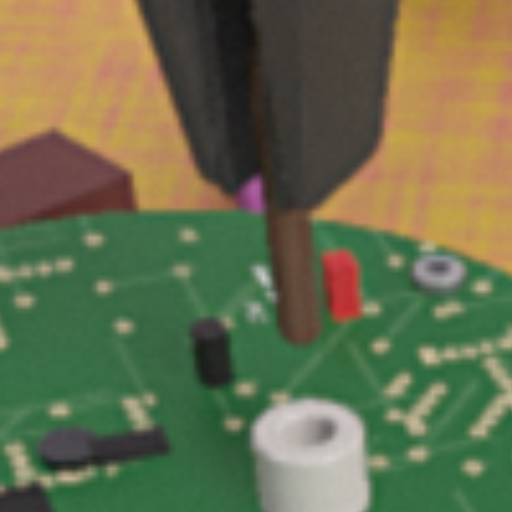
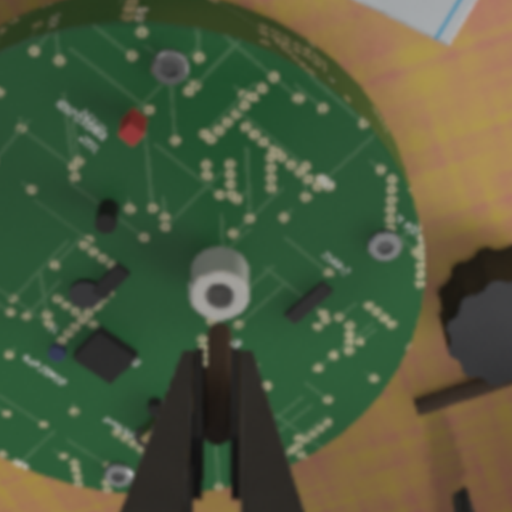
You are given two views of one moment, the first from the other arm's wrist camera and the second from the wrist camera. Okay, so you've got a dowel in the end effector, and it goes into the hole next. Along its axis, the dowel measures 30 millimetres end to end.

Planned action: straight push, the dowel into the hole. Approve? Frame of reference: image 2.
Yes. It's lined up and straight, so slide it straight in.
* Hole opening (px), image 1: (307, 429)
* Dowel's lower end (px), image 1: (301, 342)
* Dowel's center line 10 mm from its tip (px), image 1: (291, 252)
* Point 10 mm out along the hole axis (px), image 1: (298, 345)
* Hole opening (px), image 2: (219, 296)
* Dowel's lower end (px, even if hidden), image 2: (219, 327)
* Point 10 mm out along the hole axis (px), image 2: (218, 327)
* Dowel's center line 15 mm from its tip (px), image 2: (218, 378)
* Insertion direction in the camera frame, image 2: [0.00, -0.64, 0.77]
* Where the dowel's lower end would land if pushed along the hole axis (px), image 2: (220, 295)
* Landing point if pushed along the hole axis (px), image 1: (310, 428)
